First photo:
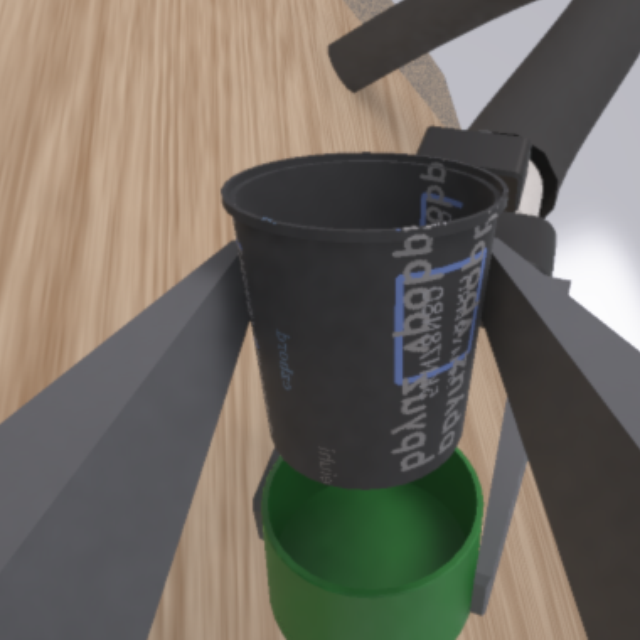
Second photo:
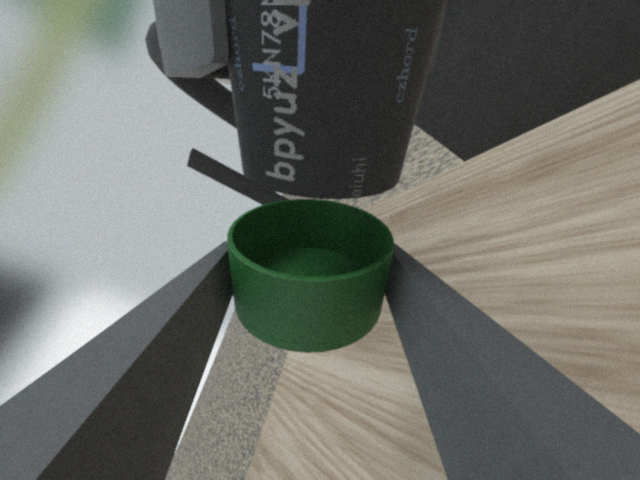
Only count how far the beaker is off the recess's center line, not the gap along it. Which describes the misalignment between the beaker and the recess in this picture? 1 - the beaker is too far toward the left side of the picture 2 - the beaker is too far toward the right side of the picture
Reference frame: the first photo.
1
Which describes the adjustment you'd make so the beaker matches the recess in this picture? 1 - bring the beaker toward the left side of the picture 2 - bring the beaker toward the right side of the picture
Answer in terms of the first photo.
2
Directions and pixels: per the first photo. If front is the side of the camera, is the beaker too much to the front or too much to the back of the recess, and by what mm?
Too much to the back, 2.2 mm.
